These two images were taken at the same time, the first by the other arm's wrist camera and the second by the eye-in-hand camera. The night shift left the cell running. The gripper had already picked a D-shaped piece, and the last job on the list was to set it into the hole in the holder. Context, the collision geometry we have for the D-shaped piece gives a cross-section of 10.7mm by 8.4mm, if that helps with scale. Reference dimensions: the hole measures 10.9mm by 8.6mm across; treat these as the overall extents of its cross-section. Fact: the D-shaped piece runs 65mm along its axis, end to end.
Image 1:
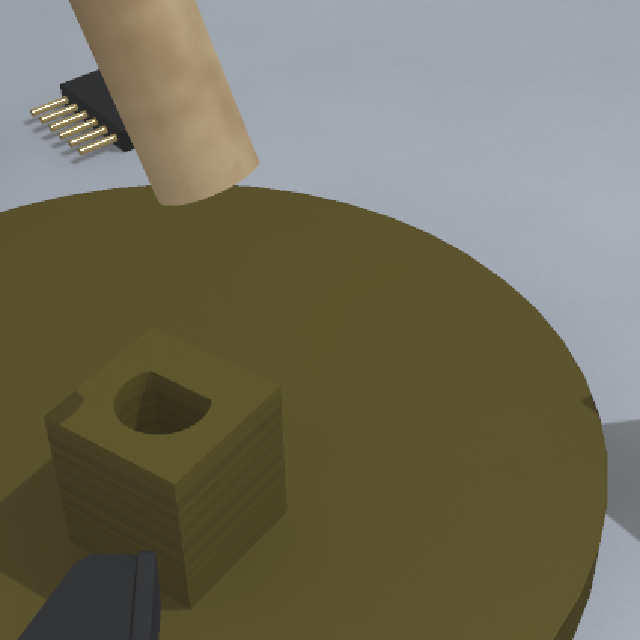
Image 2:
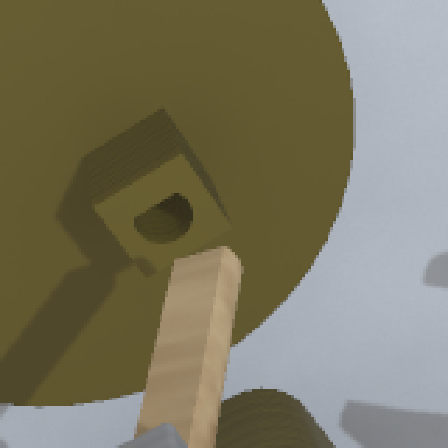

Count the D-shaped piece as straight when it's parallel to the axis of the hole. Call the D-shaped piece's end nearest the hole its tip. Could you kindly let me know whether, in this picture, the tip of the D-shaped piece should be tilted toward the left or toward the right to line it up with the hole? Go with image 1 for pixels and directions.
The tip should be tilted toward the left.

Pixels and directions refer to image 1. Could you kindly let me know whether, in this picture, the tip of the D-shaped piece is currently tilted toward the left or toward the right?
The tip is tilted toward the right.

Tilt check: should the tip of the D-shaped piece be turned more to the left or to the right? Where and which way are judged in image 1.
left

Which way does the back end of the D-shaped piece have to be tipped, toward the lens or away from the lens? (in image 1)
Toward the lens

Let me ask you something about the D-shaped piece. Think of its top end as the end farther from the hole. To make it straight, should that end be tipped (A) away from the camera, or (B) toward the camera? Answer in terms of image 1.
B

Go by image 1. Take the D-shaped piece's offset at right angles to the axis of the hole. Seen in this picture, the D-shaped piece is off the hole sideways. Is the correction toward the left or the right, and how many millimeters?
Toward the left, 7.1 mm
